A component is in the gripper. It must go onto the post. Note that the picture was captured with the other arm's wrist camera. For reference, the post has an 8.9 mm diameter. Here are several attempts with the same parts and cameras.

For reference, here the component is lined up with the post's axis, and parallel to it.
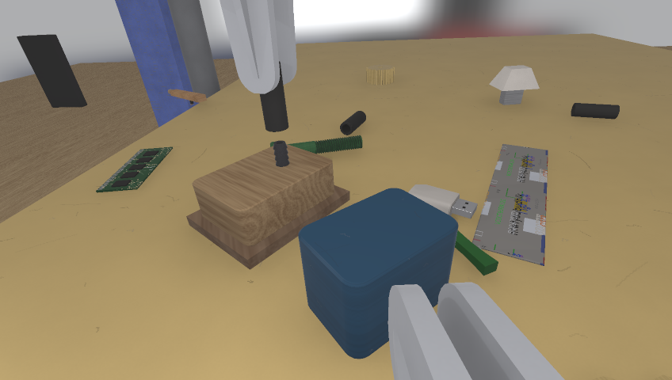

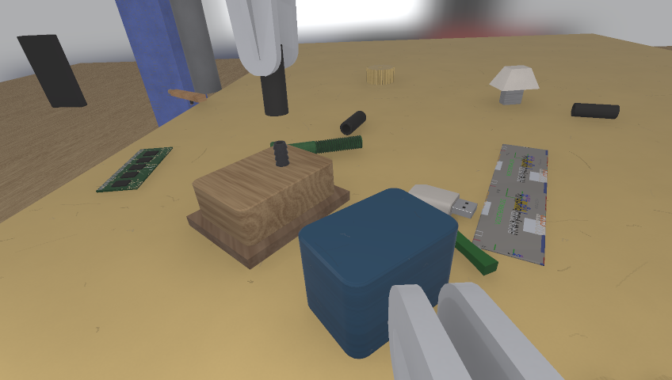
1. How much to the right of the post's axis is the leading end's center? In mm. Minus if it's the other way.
1

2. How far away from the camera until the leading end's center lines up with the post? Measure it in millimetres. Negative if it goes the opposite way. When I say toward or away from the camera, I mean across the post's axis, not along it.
-1

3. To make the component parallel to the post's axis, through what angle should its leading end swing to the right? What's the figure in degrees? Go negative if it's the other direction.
2

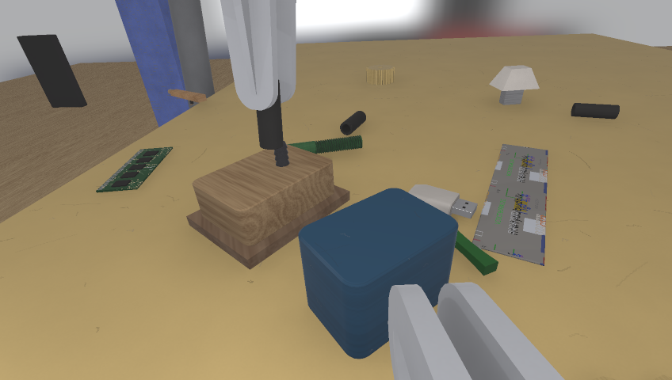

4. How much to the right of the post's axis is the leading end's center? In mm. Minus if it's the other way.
-5

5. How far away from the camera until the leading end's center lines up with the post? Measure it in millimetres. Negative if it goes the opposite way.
7

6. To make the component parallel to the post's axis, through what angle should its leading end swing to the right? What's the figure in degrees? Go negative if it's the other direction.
4

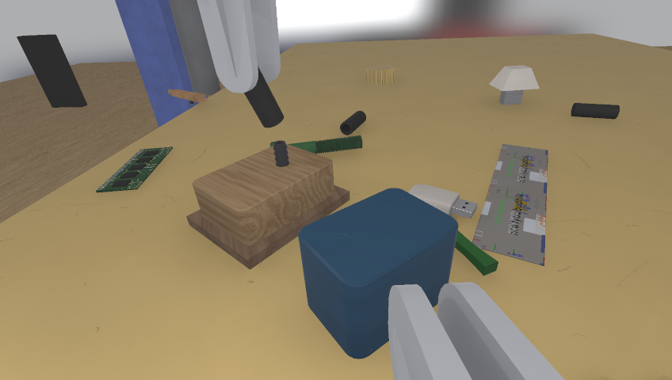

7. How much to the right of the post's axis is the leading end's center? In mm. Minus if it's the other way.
-2

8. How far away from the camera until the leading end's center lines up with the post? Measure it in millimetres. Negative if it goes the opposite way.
-2

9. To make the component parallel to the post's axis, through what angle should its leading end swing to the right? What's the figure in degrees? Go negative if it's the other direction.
-18

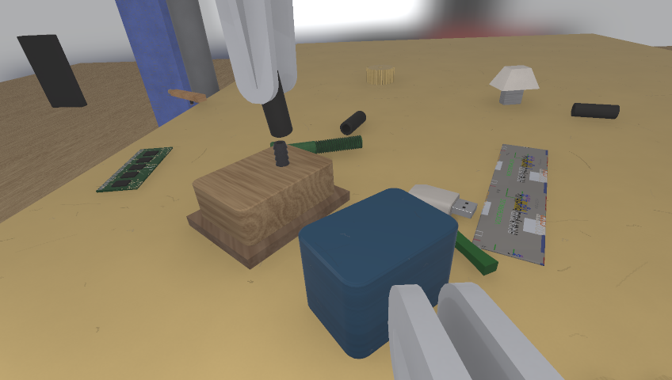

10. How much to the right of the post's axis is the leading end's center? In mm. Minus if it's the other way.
2

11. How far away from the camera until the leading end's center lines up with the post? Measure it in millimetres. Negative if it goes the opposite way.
-4

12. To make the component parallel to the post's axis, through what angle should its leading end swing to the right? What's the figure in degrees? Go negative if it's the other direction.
-6
